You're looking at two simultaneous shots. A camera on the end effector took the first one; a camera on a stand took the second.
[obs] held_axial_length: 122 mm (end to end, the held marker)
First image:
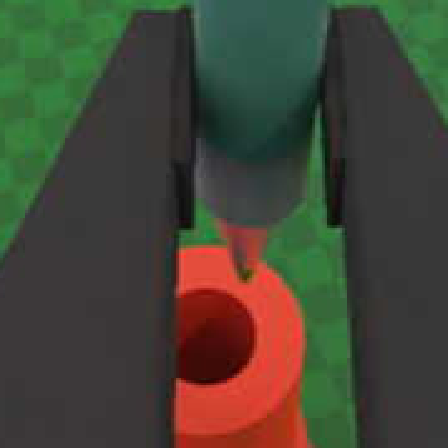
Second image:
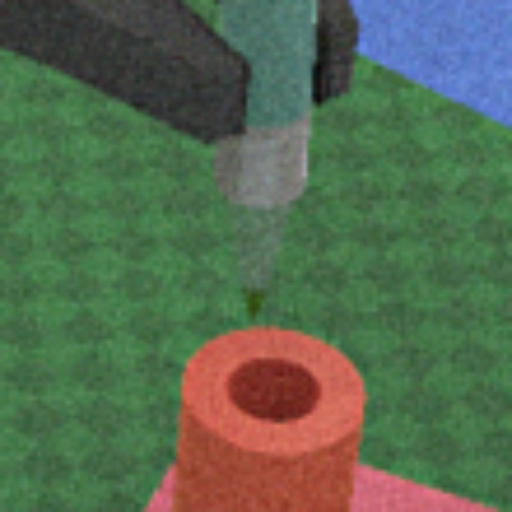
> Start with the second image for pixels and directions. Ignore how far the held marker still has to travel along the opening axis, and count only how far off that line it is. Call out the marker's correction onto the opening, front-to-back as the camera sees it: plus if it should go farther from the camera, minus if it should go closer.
+3 mm

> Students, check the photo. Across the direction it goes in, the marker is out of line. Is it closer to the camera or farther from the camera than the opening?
Closer

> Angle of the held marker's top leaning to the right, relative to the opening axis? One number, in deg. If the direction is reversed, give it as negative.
-2

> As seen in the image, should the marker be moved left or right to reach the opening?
Right

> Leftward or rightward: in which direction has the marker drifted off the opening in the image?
Leftward
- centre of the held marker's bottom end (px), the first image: (244, 279)
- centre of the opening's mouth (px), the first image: (205, 335)
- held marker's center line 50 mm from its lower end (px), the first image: (258, 65)
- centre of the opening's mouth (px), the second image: (273, 389)
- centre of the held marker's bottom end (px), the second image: (252, 316)
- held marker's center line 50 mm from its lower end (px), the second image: (266, 54)
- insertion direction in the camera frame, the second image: [-0.02, 0.84, 0.54]
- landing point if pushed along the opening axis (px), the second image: (244, 400)
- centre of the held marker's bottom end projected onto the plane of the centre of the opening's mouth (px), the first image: (243, 337)

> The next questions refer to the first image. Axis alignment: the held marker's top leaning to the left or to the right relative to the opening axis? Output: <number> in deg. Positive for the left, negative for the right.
-1
